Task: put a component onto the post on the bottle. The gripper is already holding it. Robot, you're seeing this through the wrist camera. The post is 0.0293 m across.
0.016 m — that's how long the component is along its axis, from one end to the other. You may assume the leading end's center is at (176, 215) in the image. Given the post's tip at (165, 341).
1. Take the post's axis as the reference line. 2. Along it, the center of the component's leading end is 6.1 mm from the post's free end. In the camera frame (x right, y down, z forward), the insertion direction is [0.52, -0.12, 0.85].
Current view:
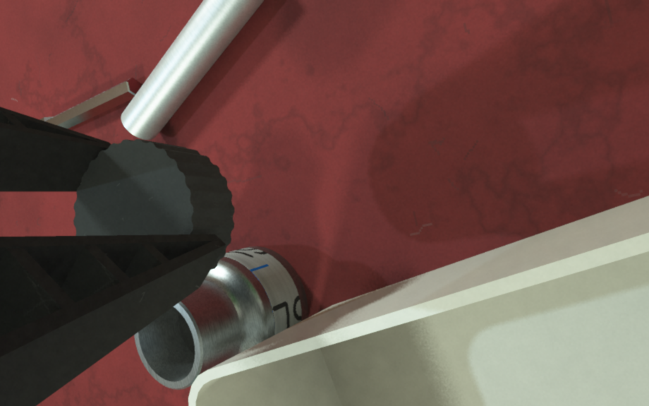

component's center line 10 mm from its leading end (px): (148, 216)
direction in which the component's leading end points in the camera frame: [0.38, 0.00, 0.93]
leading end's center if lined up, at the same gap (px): (148, 348)
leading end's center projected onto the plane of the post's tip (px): (194, 212)
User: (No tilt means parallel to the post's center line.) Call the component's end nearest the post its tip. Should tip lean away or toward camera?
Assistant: toward
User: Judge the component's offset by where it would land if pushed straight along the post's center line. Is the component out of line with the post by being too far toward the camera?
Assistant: Yes
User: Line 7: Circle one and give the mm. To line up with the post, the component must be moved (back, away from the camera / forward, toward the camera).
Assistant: Back, away from the camera, 26.0 mm
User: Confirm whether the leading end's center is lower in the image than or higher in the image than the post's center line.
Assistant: higher
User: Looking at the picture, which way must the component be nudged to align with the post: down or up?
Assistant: Down
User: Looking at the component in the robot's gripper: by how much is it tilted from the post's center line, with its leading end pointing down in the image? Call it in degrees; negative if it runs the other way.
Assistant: 4
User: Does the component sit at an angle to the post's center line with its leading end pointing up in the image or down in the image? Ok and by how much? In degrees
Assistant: 4 degrees down
